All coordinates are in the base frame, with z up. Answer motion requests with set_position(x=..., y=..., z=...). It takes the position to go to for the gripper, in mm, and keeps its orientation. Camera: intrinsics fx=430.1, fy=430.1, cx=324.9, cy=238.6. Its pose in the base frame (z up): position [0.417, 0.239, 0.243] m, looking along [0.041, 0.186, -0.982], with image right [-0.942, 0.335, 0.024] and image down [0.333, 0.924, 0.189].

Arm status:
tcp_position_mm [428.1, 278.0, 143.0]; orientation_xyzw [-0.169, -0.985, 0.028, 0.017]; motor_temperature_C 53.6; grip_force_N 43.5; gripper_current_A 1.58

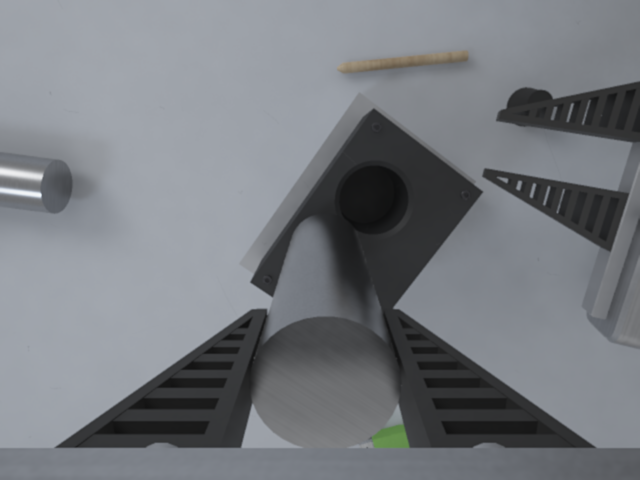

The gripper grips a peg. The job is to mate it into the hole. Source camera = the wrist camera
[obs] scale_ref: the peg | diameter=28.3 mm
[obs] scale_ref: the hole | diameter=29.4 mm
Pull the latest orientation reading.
[-0.169, -0.985, 0.028, 0.017]
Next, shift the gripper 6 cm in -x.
set_position(x=368.1, y=278.0, z=143.0)
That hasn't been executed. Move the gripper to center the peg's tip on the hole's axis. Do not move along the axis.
set_position(x=402.6, y=268.1, z=143.0)
